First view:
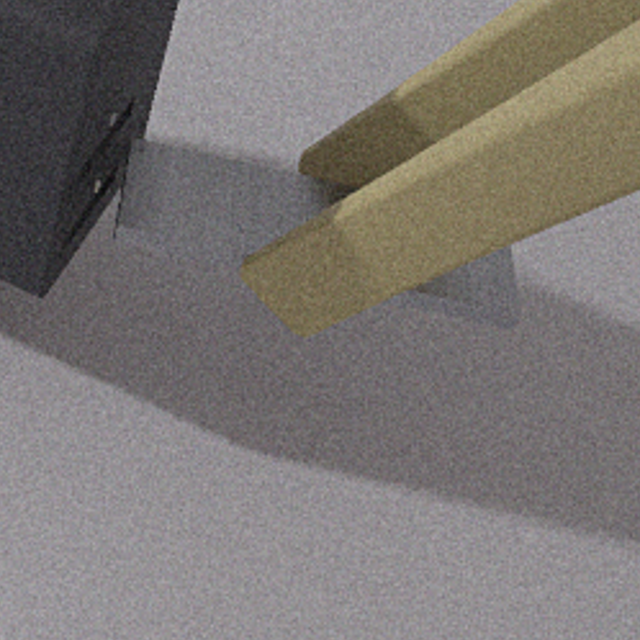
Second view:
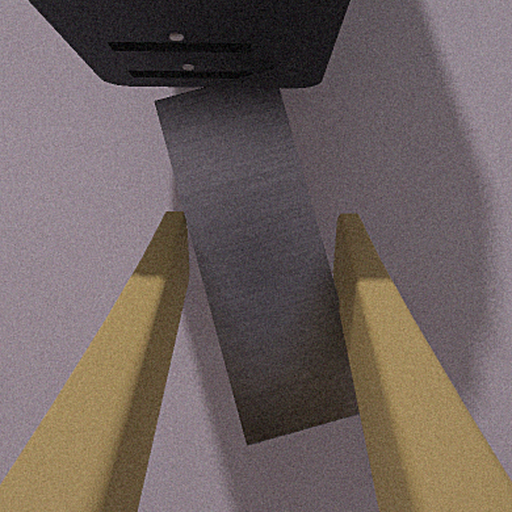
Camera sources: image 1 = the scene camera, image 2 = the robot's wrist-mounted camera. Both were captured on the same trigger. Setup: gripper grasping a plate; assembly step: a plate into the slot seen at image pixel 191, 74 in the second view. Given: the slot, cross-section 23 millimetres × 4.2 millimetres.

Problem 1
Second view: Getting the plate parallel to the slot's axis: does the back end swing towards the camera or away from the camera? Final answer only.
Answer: away

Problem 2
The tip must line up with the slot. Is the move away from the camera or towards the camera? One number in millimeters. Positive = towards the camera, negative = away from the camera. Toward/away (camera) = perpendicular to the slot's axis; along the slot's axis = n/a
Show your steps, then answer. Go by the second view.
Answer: The second view: tip at (214, 87), slot at (191, 74)
The first view: tip at (122, 187), slot at (89, 208)
Let g be the gap along the axis, d the offset away from the second view's camera, and s the offset to the right in the second view
s ≈ 4.3 mm
In the second view it looks 2.0 mm out along the axis: 0.95 g + 0.3 d - 0.01 s = 2.0
In the first view it looks -5.3 mm across the axis (down is positive): 0.81 d - 0.59 s = -5.3
Solving: g = 3.2 mm, d = -3.4 mm
So: -3.4

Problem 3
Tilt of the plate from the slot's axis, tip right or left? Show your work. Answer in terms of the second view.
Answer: Tip at (214, 87)
50 mm back along its center line: (288, 353)
If it were straight, that would be at (210, 363)
The difference has a component of 76.9 px right
At about 5.59 px/mm, that's 76.9 / 5.59 = 13.8 mm
Its back end leans asin(13.8 / 50) = 16° that way, so its tip points left
So: left

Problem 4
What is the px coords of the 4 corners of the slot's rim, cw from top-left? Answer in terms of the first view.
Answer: (119, 161), (114, 179), (58, 259), (62, 240)

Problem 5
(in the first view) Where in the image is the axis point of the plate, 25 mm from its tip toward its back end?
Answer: (273, 221)

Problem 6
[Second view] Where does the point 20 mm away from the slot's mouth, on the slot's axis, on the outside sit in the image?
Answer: (189, 180)

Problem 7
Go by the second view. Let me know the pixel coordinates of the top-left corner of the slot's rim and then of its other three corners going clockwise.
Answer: (127, 70), (252, 71), (252, 78), (133, 77)

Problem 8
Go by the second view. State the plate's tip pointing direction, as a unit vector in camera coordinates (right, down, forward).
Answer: [-0.27, -0.96, 0.05]

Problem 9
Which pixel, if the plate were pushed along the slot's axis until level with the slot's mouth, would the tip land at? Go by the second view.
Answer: (215, 70)

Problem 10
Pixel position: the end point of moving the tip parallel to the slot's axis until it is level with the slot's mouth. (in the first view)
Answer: (104, 179)

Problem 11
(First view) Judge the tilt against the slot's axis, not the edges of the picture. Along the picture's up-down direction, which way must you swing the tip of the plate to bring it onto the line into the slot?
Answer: Upward
